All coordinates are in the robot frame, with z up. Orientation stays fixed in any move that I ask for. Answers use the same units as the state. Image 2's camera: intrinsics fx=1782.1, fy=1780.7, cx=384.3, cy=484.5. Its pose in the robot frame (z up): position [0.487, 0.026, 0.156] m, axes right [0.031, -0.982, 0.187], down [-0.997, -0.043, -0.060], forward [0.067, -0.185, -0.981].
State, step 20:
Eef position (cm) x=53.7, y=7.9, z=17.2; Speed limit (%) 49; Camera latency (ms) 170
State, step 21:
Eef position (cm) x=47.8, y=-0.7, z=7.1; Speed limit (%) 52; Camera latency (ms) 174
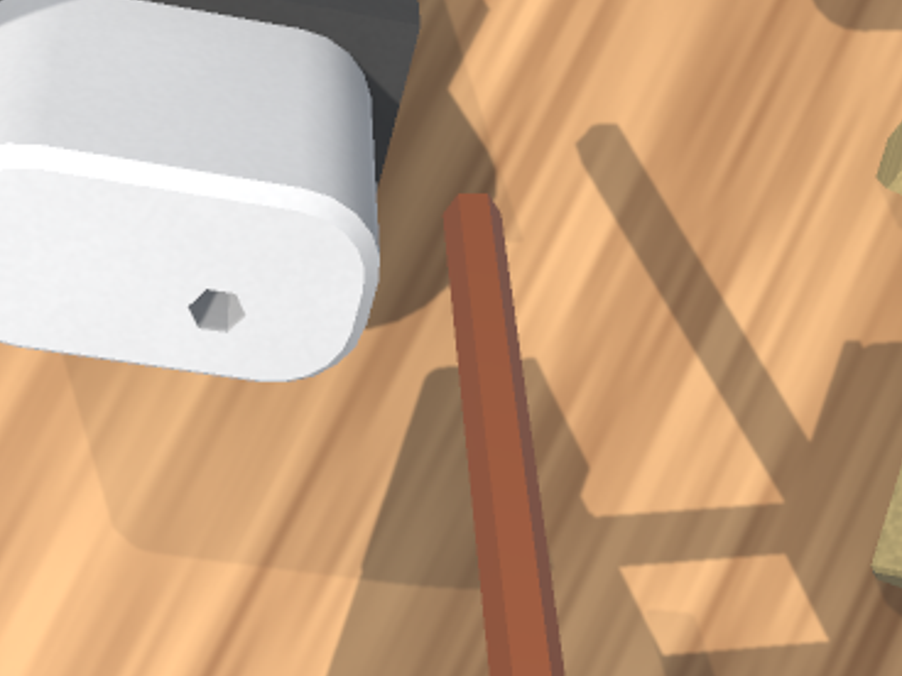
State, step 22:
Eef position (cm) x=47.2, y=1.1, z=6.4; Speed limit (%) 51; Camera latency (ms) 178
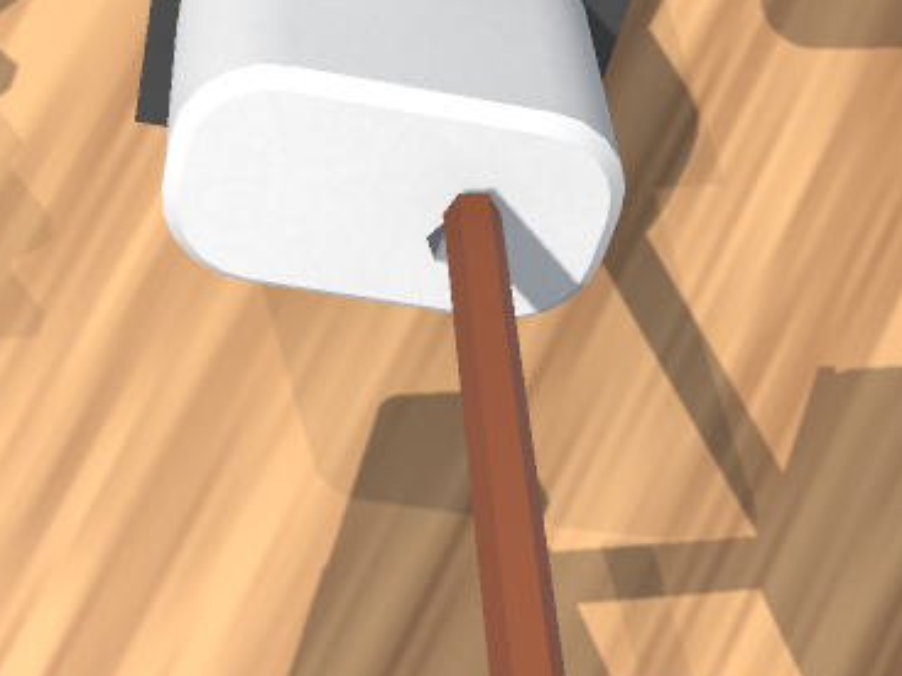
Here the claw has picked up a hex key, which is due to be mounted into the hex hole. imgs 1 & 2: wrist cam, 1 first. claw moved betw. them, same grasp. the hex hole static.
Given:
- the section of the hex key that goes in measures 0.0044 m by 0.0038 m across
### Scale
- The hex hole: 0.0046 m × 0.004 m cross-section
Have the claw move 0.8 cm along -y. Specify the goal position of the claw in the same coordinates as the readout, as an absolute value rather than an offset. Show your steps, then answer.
Now at x=47.2, y=1.1, z=6.4
Move by x=0.0, y=-0.8, z=0.0
x: 47.2 + 0.0 = 47.2
y: 1.1 - 0.8 = 0.3
z: 6.4 + 0.0 = 6.4
Answer: x=47.2, y=0.3, z=6.4
